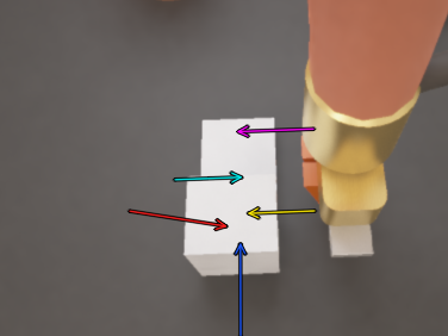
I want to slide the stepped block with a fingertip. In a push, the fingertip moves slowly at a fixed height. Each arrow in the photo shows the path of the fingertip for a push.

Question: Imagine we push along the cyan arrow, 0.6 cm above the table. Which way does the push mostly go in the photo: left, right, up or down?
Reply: right

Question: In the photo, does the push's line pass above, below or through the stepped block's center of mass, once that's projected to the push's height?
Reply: Above it

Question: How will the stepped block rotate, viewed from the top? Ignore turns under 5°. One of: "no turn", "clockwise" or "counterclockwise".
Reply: clockwise
